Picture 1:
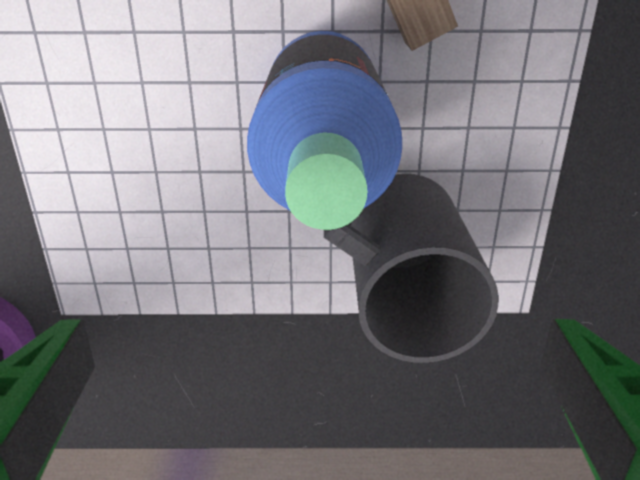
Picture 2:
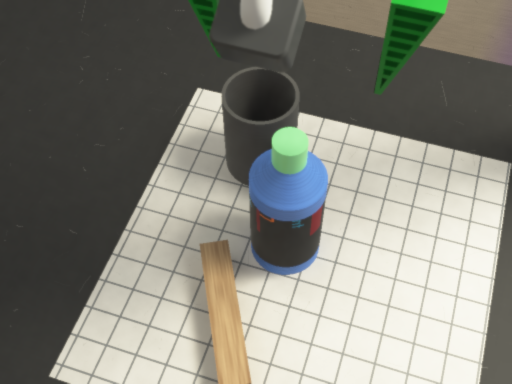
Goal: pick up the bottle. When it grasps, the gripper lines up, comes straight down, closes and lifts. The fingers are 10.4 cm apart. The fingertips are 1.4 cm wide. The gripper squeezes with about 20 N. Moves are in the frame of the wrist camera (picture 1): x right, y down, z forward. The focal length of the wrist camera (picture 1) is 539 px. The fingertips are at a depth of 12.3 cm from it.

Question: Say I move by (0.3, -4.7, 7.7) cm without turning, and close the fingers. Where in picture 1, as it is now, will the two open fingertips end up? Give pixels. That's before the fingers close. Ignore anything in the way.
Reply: (187, 176) and (467, 176)

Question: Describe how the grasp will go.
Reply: It's held firmly, and lifts cleanly.

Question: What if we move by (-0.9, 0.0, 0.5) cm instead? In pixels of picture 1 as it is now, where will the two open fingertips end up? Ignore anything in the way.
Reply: (60, 339) and (497, 339)

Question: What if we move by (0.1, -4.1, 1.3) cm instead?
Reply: (117, 171) and (528, 171)

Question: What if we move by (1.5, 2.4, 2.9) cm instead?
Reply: (185, 411) and (555, 410)

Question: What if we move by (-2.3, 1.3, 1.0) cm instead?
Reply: (13, 387) and (433, 386)
